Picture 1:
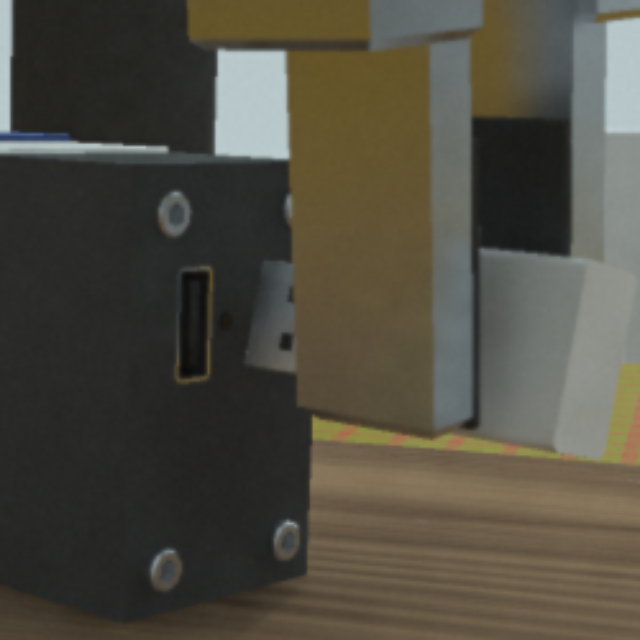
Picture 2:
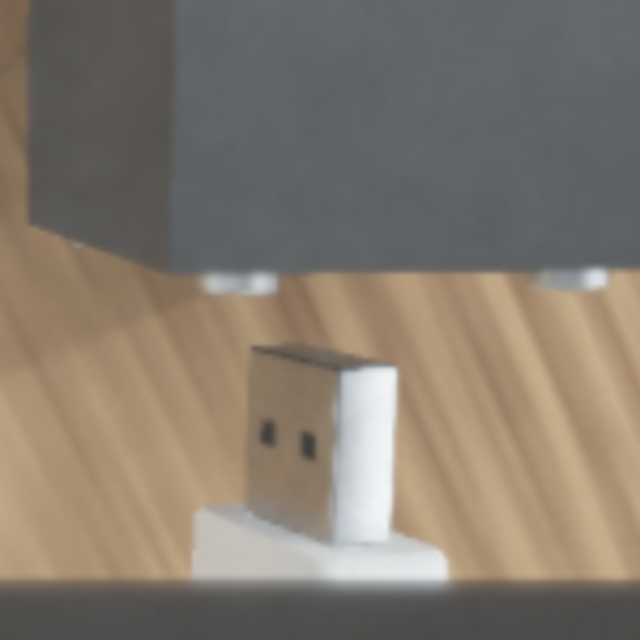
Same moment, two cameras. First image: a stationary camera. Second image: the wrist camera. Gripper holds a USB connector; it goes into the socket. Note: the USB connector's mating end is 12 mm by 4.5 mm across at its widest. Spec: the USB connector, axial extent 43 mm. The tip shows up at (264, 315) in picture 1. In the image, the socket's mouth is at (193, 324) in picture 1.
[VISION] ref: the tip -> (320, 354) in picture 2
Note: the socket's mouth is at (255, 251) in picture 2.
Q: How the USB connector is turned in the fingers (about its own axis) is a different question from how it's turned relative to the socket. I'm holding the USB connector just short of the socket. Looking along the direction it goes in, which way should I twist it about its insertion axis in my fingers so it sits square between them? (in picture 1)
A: Counterclockwise

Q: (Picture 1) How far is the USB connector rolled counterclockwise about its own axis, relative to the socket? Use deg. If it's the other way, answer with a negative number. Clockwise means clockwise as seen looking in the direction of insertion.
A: -13

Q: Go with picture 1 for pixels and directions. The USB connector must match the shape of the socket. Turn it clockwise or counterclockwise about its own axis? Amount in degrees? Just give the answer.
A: 13° counterclockwise

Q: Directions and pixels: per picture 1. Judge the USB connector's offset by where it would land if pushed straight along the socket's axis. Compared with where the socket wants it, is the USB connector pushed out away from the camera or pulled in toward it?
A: Pushed out

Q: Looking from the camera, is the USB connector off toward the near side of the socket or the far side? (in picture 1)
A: Far side

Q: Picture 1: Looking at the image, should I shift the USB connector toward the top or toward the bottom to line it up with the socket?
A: Shift it toward the bottom of the image.
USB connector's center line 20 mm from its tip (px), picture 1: (407, 335)
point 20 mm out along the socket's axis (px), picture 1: (329, 345)
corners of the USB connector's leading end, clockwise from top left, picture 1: (261, 259), (287, 266), (268, 370), (242, 365)
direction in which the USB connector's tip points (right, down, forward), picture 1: [-0.72, -0.15, 0.68]
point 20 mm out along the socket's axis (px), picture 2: (246, 539)
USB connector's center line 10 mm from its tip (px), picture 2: (314, 499)
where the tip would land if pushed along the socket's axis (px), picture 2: (324, 252)
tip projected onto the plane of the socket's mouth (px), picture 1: (220, 309)
